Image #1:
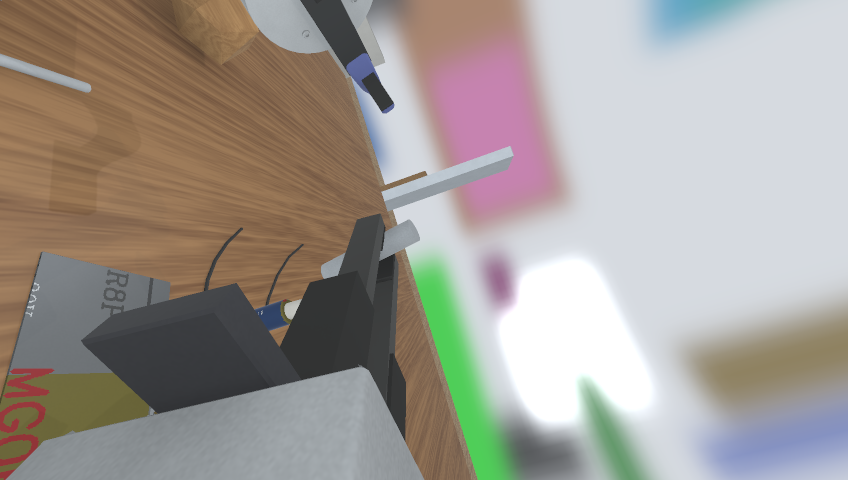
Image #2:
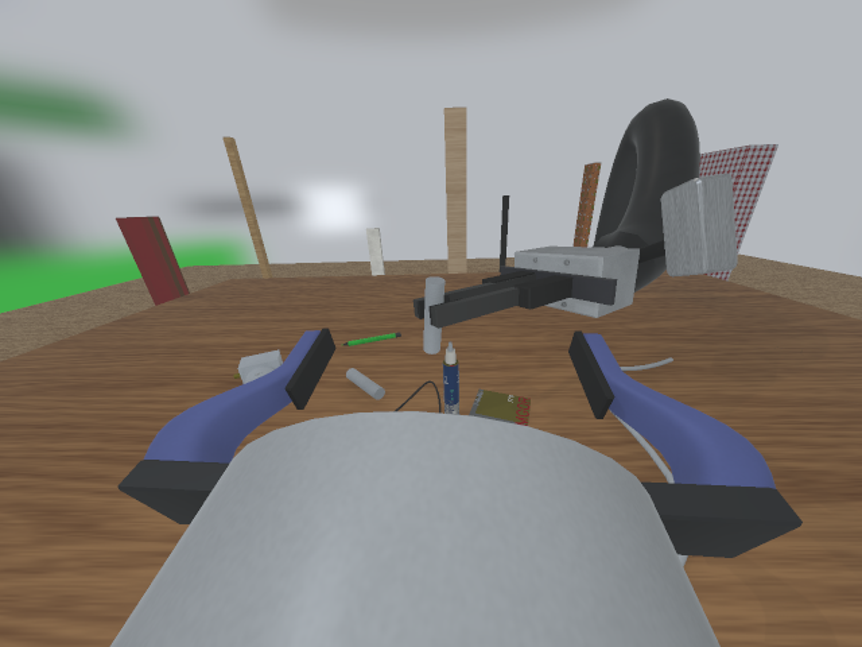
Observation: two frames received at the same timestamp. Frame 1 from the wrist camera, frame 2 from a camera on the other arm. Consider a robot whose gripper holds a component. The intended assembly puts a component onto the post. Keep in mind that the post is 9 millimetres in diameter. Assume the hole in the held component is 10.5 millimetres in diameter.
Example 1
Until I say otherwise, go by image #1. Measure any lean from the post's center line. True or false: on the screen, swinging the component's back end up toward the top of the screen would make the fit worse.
True
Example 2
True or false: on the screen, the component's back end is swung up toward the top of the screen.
True
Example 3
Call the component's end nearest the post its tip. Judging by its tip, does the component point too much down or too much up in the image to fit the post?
down
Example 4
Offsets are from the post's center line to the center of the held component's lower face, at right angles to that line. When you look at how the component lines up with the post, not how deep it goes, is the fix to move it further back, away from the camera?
No
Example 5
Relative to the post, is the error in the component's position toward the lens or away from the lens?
Away from the lens
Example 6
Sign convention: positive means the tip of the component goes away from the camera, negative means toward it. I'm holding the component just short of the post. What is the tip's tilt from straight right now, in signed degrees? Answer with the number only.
5
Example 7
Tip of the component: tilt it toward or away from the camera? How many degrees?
Toward, 5°
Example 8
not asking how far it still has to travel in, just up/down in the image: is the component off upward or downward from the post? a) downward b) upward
b
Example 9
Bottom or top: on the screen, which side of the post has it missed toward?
top
